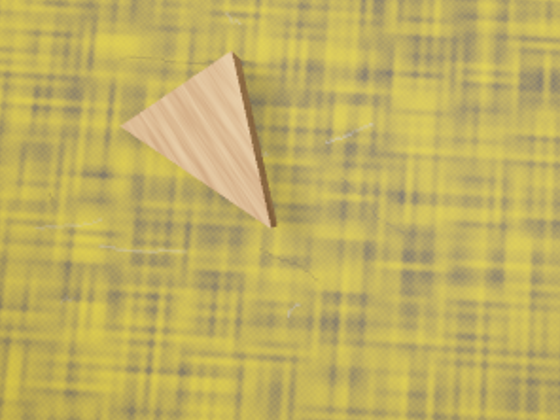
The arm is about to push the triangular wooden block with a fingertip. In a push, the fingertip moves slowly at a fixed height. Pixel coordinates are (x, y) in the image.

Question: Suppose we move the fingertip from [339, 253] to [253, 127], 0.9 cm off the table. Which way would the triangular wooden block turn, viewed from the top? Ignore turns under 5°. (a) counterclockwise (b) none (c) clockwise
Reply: b
